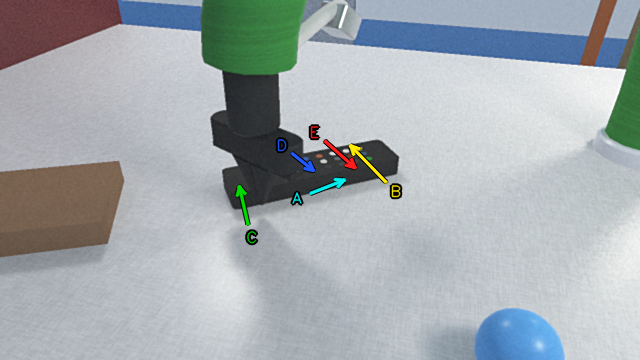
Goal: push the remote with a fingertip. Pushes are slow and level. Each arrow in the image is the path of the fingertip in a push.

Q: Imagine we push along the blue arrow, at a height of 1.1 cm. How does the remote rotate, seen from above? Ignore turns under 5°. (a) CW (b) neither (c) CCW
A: b

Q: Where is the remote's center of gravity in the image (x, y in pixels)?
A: (313, 171)
